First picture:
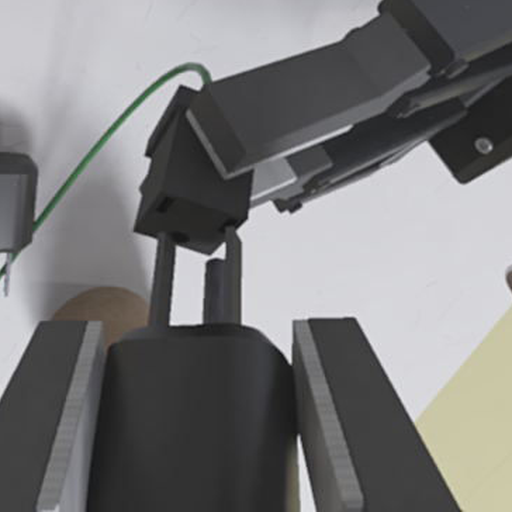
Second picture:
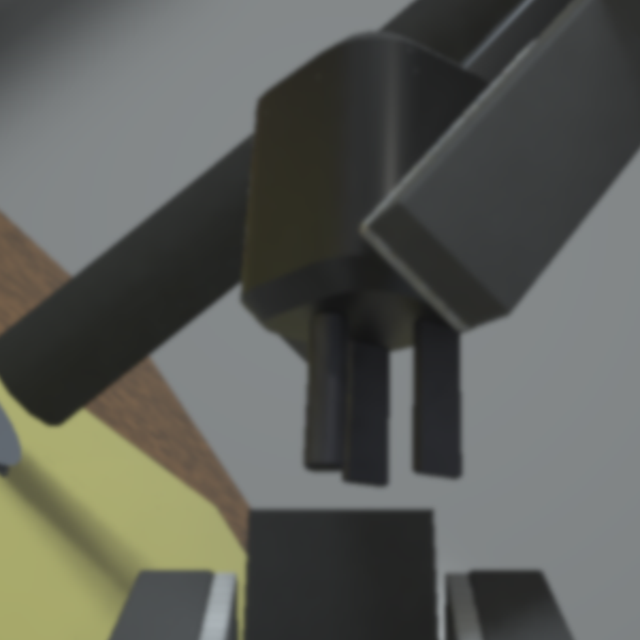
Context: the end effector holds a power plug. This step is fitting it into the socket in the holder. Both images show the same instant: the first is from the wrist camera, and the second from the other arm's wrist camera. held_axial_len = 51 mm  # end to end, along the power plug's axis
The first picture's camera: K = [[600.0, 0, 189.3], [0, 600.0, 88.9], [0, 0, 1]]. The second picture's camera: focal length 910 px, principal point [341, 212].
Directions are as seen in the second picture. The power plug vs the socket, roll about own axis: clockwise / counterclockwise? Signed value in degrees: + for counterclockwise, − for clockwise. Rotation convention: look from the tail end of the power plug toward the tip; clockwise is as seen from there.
38

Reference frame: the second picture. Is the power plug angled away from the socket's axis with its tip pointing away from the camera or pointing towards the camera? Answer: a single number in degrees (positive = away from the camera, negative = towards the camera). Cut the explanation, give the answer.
5

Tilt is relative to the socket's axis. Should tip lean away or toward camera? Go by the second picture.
toward

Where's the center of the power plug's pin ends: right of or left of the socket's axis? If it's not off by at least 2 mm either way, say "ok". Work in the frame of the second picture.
Right

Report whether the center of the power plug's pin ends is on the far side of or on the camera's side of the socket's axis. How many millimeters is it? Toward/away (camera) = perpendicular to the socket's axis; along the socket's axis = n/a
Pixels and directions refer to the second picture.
Camera's side, 4 mm
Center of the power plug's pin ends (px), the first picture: [208, 248]
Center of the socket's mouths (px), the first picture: [187, 226]
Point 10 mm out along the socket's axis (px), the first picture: [178, 274]
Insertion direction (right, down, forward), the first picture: [0.17, -0.76, 0.63]
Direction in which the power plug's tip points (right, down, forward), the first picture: [0.07, -0.76, 0.64]
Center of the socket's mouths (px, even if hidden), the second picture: [341, 523]
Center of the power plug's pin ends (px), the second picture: [365, 476]
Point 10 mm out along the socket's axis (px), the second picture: [341, 436]
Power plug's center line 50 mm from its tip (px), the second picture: [374, 92]
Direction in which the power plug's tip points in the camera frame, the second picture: [-0.03, 0.92, -0.40]
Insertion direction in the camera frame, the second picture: [0.00, 0.88, -0.48]
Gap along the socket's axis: 4 mm
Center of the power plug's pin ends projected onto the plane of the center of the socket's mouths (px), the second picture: [366, 517]
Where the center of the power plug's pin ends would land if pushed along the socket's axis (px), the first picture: [212, 227]

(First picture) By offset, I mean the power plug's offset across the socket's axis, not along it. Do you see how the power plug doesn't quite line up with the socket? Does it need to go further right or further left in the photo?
It needs to go further left.

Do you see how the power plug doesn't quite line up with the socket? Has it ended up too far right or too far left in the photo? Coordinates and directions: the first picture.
It's ended up too far right.
